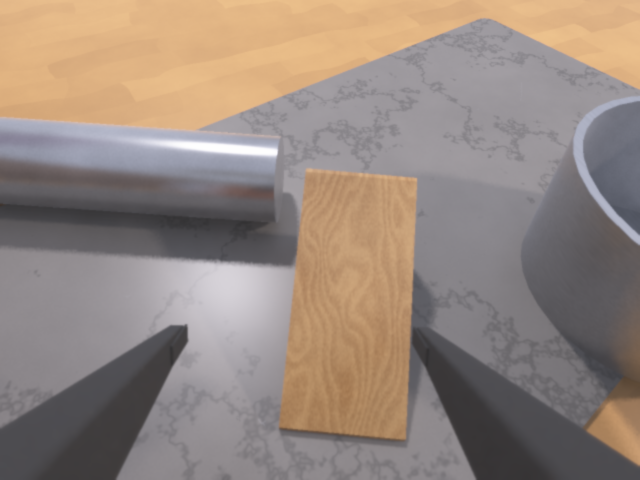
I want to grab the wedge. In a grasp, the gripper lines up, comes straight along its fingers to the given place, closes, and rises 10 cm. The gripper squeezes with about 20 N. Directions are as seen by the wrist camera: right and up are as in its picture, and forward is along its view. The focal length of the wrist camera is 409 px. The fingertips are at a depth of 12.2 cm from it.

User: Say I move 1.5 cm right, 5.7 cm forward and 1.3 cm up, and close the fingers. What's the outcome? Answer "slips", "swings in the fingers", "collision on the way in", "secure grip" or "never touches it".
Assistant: secure grip
